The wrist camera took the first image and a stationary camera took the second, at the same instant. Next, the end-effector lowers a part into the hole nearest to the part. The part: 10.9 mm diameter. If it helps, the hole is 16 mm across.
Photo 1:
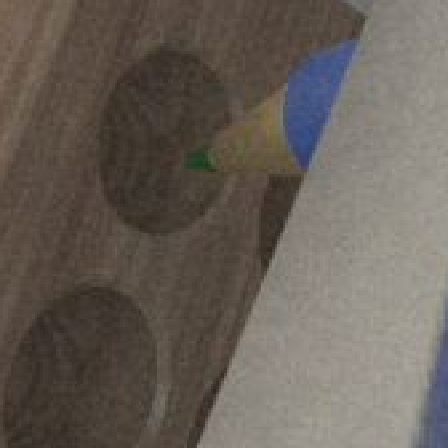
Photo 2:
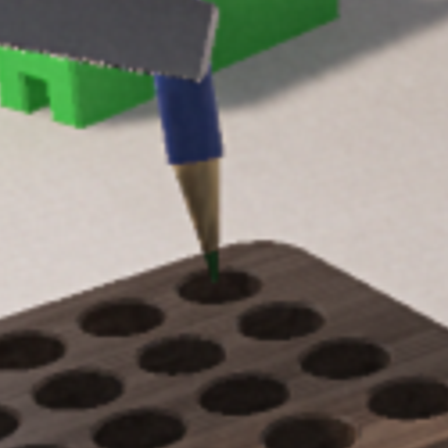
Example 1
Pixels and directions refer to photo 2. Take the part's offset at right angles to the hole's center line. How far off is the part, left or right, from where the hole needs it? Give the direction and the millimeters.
0.8 mm left

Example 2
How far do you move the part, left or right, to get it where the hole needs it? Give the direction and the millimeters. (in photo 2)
0.8 mm right

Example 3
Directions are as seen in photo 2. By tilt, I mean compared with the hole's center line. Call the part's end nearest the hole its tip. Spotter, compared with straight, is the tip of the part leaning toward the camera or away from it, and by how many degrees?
Toward the camera, 17°

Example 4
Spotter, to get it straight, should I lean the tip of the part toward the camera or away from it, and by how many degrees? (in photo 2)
Away from the camera, 17°

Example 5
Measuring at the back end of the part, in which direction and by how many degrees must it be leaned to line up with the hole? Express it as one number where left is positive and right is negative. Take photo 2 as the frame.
-3°

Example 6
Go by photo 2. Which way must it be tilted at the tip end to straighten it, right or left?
left

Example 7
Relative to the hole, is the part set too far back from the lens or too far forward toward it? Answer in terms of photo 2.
Too far forward toward the lens, 1.5 mm.

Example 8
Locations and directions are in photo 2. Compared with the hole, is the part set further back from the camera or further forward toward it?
Further forward

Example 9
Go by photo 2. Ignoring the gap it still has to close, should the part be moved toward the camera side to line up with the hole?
No
